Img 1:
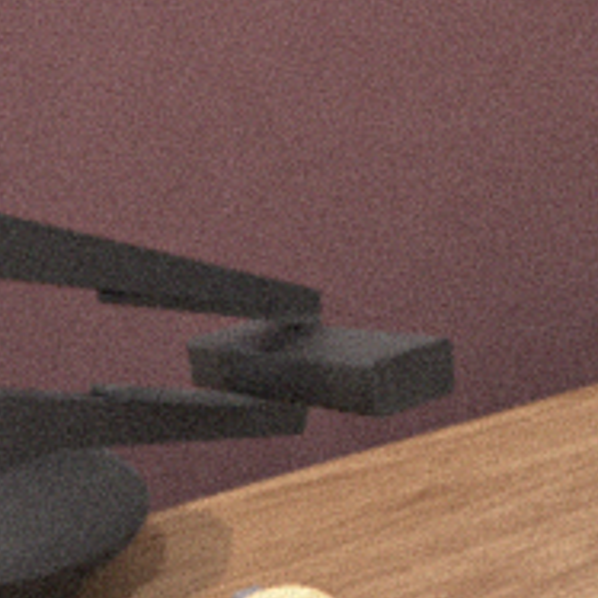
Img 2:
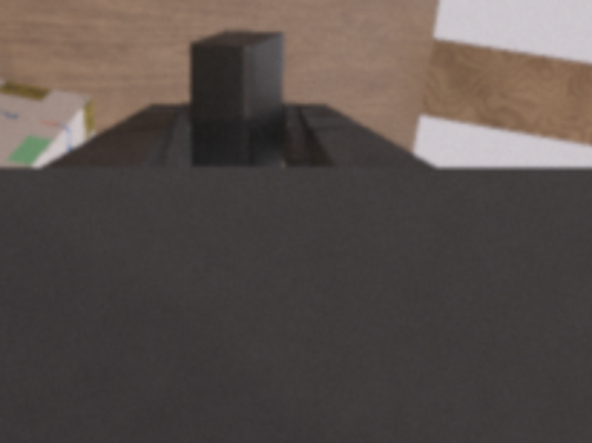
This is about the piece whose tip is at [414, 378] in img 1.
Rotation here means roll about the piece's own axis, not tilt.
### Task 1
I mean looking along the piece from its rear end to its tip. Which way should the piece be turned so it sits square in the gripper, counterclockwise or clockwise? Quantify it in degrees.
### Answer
18° counterclockwise

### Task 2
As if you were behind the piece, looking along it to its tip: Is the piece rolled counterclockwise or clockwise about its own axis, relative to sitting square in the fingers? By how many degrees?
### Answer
18° clockwise

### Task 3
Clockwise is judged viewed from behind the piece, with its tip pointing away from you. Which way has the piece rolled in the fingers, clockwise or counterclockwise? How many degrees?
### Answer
18° clockwise
